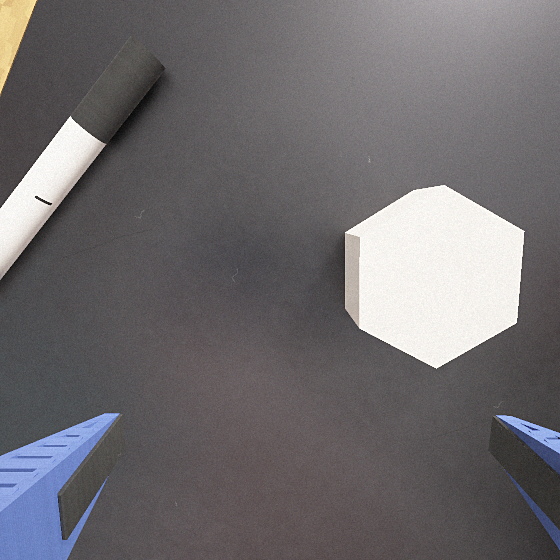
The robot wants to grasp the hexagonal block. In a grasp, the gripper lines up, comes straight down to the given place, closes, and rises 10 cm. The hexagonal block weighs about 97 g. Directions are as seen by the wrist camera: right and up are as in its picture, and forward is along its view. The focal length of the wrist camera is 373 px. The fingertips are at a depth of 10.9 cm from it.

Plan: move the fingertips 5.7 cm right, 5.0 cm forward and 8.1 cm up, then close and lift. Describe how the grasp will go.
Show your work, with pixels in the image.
Open fingertips: [306, 191] and [556, 195]
Their height above the table: 1.1 cm
Way in: clear.
The fingers overlap it by 2.0 cm from their tips.
They meet a corner or a slope.
That's too steep for friction to hold.
Answer: It slips out as the fingers close.

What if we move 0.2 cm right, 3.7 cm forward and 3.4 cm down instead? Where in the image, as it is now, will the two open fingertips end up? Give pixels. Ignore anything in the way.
[170, 479] and [443, 480]
